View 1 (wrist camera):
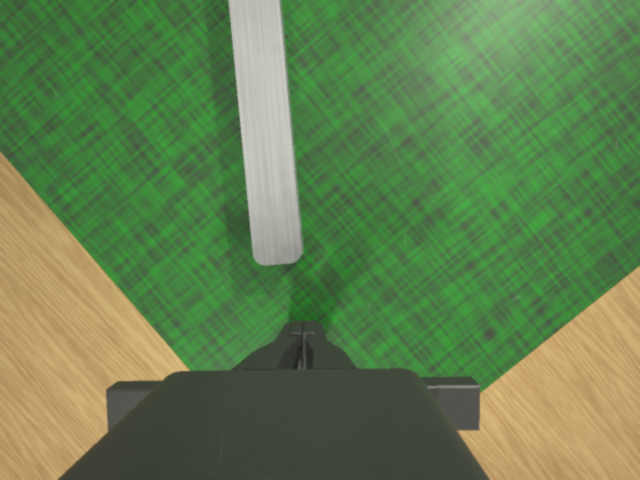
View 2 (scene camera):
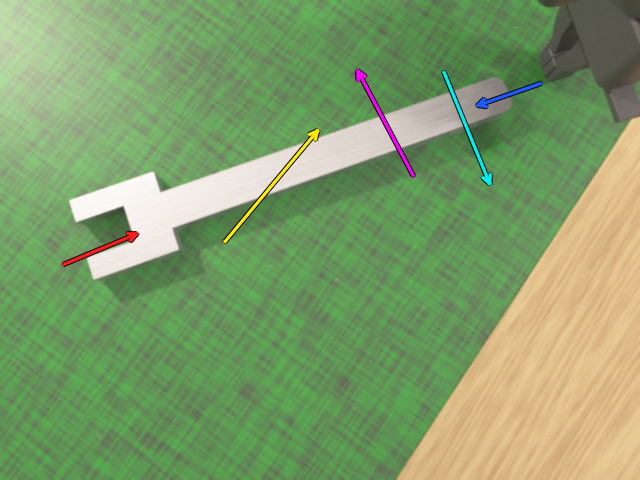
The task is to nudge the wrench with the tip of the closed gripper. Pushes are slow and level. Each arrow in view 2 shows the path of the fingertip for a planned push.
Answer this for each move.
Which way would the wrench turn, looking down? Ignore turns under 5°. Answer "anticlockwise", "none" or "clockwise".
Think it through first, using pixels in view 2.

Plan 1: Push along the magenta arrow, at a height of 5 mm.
Center of mass: (279, 173)
Path: (413, 175) to (357, 71)
Looking along the push, its line passes 79 mm right of the center of mass.
Pushing on the right turns it counterclockwise.
Answer: anticlockwise
